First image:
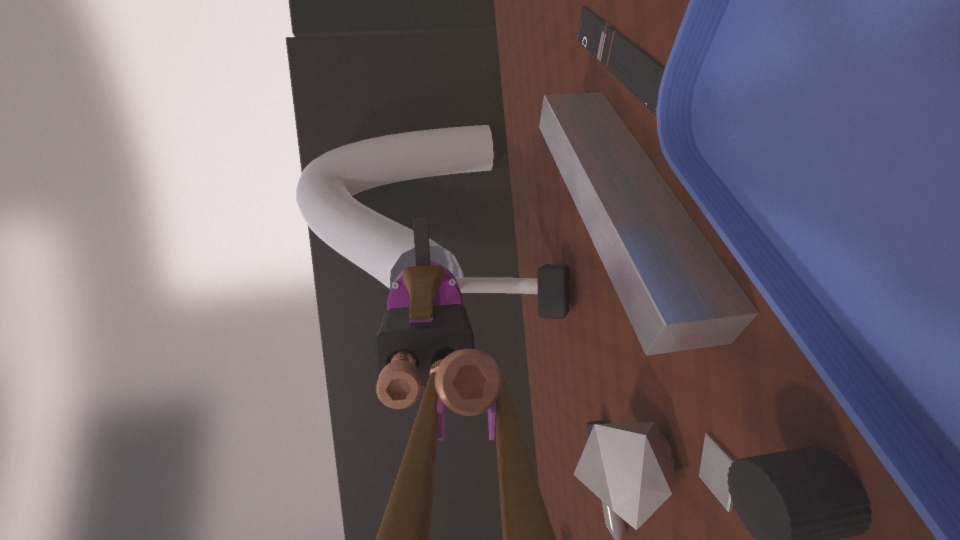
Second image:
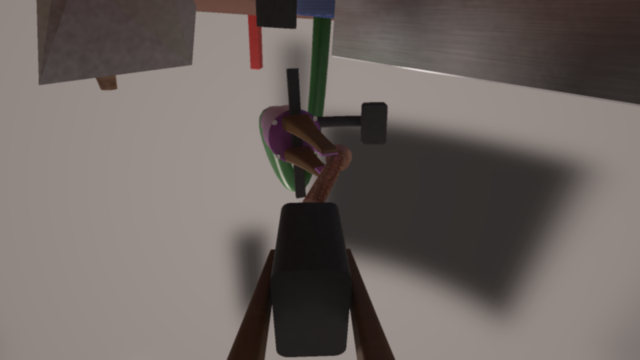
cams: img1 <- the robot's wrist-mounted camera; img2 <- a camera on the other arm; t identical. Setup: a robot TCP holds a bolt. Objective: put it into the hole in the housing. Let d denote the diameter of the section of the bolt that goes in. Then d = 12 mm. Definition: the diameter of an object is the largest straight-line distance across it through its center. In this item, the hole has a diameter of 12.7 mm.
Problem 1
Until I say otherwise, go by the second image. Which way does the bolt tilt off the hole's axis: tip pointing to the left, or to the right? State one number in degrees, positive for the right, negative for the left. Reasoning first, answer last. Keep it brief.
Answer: Tip at (311, 206)
50 mm back along its center line: (333, 166)
If it were straight, that would be at (310, 171)
The difference has a component of 23.4 px to the right
At about 1.37 px/mm, that's 23.4 / 1.37 = 17.1 mm
Its rear end leans asin(17.1 / 50) = 20° that way, so its tip points to the left
Final answer: -20

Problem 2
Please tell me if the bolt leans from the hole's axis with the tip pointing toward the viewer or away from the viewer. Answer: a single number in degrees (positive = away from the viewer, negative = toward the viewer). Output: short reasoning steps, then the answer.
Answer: Tip at (311, 206)
50 mm back along its center line: (333, 166)
If it were straight, that would be at (310, 171)
The difference has a component of 6.8 px toward the viewer
At about 1.25 px/mm, that's 6.8 / 1.25 = 5.4 mm
Its rear end leans asin(5.4 / 50) = 6° that way, so its tip points away from the viewer
Final answer: 6

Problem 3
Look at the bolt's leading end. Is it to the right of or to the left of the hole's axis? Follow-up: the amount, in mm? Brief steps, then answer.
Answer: Tip at (311, 206), hole at (305, 223)
Gap along the axis ≈ 20.8 mm
Pushed straight in, it lands at (311, 228)
Its miss has a component of 6.0 px to the right
Scale that way ≈ 1.94 px/mm
Offset = 6.0 / 1.94 = 3.1 mm
Final answer: right, 3.1 mm

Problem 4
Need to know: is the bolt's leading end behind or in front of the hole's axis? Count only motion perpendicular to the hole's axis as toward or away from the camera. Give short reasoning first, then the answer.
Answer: The second image: tip at (311, 206), hole at (305, 223)
The first image: tip at (442, 373), hole at (447, 361)
Let g be the gap along the axis, d the offset away from the second image's camera, and s the offset to the right in the second image
s ≈ 3.1 mm
In the second image it looks 9.6 mm out along the axis: 0.57 g - 0.82 d + 0.01 s = 9.6
In the first image it looks -2.7 mm across the axis (right is positive): -1.0 d + 0.05 s = -2.7
Solving: g = 20.9 mm, d = 2.9 mm
Final answer: behind

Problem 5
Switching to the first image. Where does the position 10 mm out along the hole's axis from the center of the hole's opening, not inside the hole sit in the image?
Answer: (448, 369)

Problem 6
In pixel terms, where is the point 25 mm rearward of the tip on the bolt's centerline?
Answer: (450, 375)

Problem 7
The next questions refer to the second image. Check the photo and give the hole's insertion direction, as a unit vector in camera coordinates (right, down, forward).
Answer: [0.04, 0.44, -0.90]

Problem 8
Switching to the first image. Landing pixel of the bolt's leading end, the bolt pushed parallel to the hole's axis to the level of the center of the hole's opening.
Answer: (441, 356)

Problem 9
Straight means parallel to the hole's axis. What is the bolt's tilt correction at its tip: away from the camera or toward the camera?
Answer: The tip needs 20° toward the camera.
